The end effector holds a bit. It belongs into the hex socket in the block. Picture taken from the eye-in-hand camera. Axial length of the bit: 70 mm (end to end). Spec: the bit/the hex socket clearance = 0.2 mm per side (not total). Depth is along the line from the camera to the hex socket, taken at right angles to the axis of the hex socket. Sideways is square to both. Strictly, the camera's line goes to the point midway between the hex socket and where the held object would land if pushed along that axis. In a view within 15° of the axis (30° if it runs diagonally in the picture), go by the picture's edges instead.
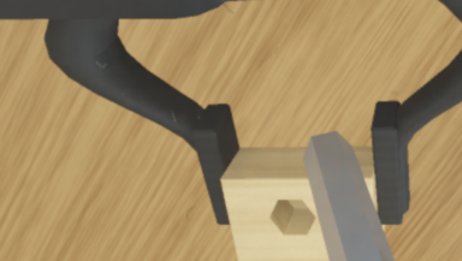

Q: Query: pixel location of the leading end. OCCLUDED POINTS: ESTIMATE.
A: (327, 150)

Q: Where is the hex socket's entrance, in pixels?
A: (292, 217)

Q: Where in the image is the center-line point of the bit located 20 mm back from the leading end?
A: (346, 212)

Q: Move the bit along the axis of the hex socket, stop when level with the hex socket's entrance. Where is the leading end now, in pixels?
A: (331, 139)

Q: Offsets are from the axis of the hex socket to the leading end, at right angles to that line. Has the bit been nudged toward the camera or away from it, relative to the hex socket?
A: Toward it

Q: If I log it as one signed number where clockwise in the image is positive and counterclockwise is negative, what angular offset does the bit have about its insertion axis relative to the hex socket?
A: -5°

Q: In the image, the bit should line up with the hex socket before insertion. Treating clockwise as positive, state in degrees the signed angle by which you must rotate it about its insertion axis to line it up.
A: +5°

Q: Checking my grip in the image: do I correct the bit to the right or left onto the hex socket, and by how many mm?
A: Left, 1.5 mm

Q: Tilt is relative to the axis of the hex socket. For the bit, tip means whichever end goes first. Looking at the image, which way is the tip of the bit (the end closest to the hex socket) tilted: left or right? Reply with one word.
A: left

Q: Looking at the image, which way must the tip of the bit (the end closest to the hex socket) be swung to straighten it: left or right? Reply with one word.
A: right
